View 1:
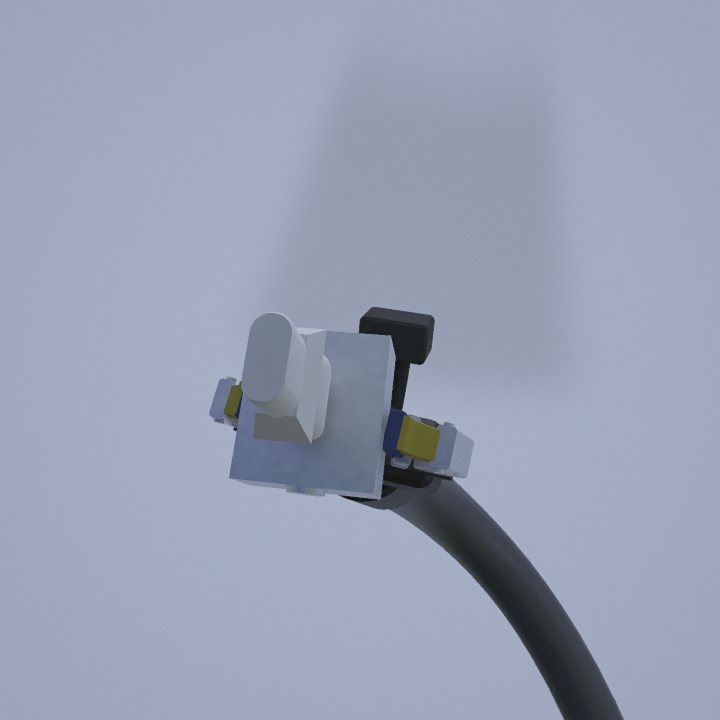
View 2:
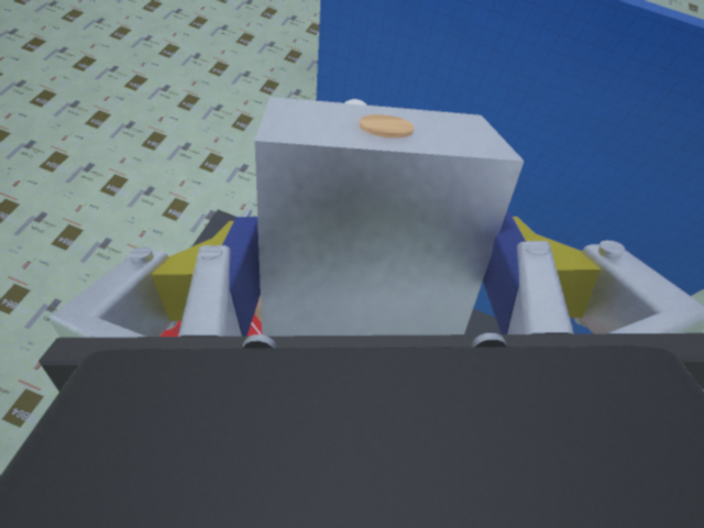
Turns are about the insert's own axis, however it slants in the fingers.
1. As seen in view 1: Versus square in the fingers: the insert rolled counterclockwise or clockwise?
counterclockwise
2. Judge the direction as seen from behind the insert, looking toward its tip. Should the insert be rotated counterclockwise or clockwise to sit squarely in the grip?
counterclockwise
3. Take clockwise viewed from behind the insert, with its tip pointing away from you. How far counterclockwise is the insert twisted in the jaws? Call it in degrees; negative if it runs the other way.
-8
